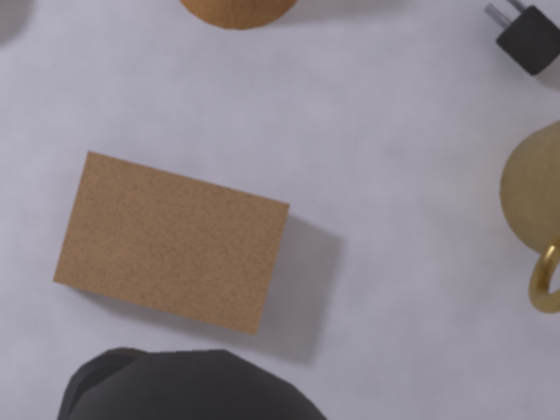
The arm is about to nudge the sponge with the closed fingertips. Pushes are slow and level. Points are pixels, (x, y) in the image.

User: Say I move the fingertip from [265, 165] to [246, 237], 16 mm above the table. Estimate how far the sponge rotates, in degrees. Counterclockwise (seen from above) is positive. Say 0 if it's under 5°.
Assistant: -19
